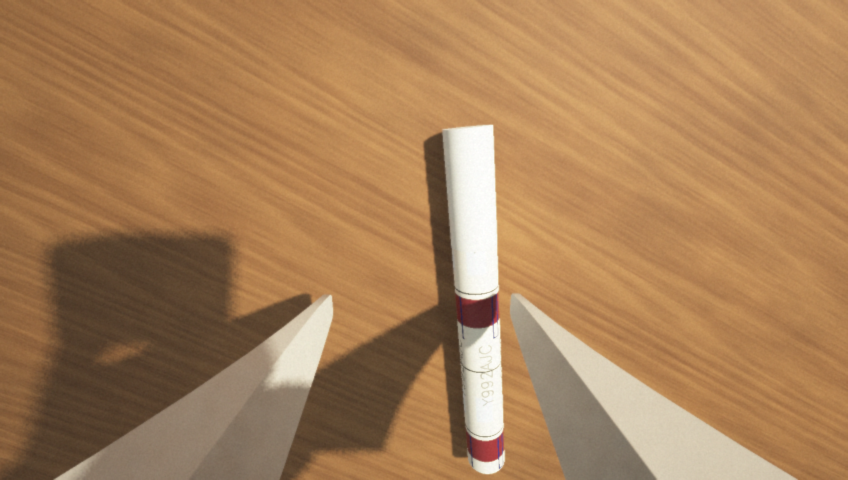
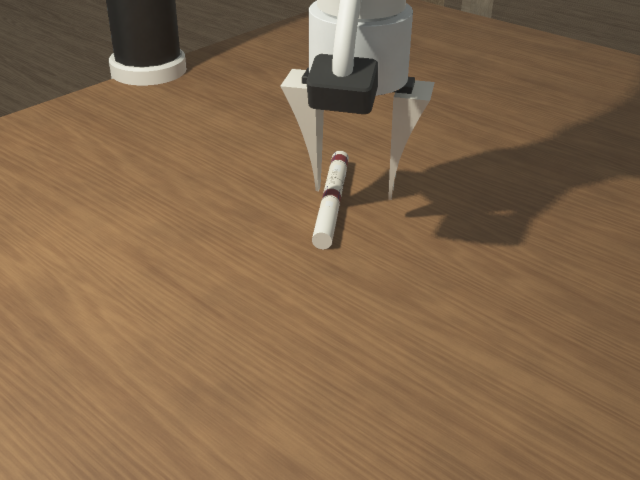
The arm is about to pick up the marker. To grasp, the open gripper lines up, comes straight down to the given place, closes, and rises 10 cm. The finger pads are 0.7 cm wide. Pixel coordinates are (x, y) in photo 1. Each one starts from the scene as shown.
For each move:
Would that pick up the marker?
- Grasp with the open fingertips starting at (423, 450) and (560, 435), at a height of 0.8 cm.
Yes
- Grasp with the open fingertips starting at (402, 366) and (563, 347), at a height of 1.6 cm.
No
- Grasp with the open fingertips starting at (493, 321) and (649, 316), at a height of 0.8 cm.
No
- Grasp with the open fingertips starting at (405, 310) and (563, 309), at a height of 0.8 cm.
Yes
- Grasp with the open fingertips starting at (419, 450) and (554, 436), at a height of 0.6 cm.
Yes
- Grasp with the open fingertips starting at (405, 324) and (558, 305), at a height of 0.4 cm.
Yes
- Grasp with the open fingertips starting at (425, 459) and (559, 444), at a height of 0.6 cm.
Yes
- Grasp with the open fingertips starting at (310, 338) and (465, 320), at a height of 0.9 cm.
No
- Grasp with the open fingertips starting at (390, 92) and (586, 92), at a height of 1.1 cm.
No
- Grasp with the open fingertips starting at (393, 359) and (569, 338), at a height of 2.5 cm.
No
